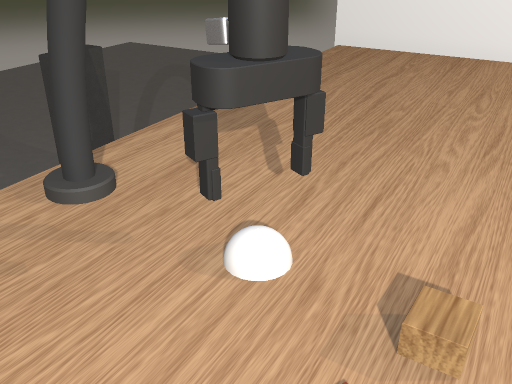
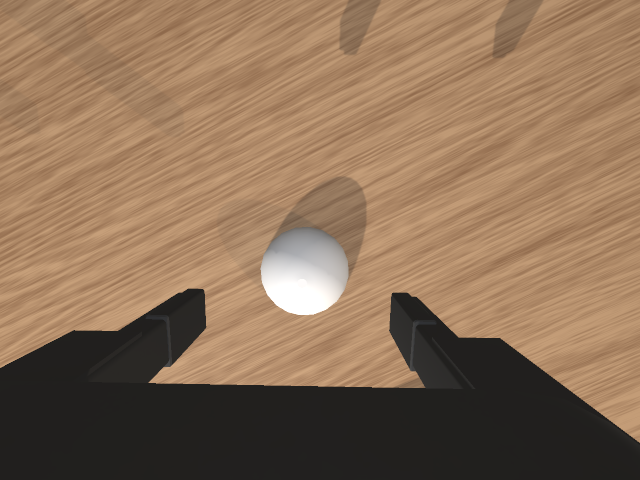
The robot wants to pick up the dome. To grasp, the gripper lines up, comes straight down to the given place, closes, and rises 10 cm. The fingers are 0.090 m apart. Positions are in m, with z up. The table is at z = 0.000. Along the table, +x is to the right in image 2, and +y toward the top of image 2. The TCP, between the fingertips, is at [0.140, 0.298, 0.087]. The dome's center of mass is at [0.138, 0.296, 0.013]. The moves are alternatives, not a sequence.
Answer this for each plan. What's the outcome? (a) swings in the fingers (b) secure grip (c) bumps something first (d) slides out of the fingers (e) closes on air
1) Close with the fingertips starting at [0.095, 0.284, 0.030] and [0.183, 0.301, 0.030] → d
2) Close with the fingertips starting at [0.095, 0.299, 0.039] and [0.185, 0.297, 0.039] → e
